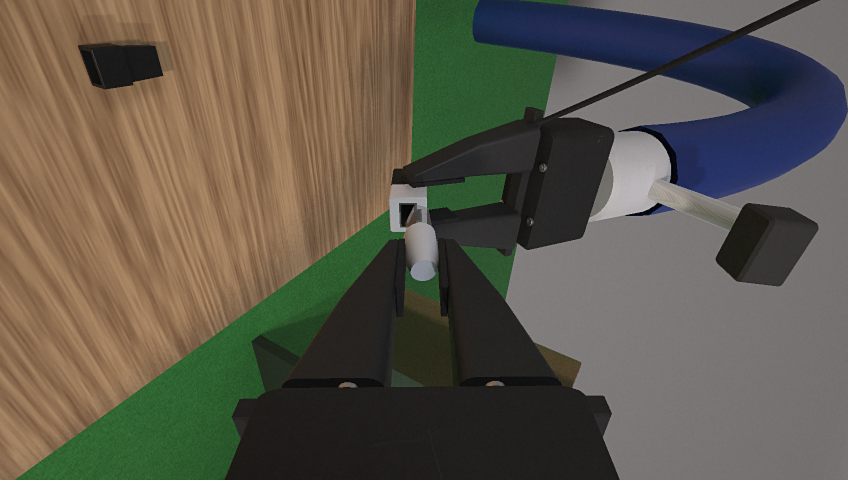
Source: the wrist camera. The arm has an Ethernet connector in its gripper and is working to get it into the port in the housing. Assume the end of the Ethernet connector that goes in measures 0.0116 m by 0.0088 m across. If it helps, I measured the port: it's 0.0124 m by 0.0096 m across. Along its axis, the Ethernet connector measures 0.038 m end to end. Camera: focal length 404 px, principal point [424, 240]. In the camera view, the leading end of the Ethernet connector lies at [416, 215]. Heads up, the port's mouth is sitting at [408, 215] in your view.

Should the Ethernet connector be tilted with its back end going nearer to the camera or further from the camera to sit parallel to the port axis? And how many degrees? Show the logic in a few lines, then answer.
If it were straight, the Ethernet connector would be seen about 29° from end-on
It's seen about 35° from end-on
Its back end leans 35 - 29 = 6° further from the camera, so its tip points nearer to the camera
Final answer: 6 degrees nearer
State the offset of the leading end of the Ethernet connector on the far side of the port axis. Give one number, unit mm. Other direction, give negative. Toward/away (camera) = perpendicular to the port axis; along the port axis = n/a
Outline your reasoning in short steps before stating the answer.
Tip at [416, 215], port at [408, 215]
Gap along the axis ≈ 12.3 mm
Pushed straight in, it lands at [416, 203]
Its miss has a component of 12.4 px nearer to the camera
Scale that way ≈ 1.81 px/mm
Offset = 12.4 / 1.81 = 6.9 mm
Final answer: -6.9
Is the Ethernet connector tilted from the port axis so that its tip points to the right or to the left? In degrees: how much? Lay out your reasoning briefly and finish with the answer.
Tip at [416, 215]
30 mm back along its center line: [422, 257]
If it were straight, that would be at [415, 251]
The difference has a component of 6.6 px to the right
At about 2.5 px/mm, that's 6.6 / 2.5 = 2.6 mm
Its back end leans asin(2.6 / 30) = 5° that way, so its tip points to the left
Final answer: 5 degrees left
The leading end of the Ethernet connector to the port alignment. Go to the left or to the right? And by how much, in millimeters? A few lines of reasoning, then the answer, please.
Tip at [416, 215], port at [408, 215]
Gap along the axis ≈ 12.3 mm
Pushed straight in, it lands at [416, 203]
Its miss has a component of 8.1 px to the right
Scale that way ≈ 2.04 px/mm
Offset = 8.1 / 2.04 = 4.0 mm
Final answer: 4.0 mm left
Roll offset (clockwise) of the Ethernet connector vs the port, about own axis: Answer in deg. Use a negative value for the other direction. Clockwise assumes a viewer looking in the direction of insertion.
24
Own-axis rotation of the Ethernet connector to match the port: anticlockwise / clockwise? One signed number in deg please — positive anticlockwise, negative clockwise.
24
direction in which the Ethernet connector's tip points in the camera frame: [-0.09, -0.61, 0.78]
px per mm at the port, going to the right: 2.0
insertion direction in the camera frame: [-0.01, -0.53, 0.85]
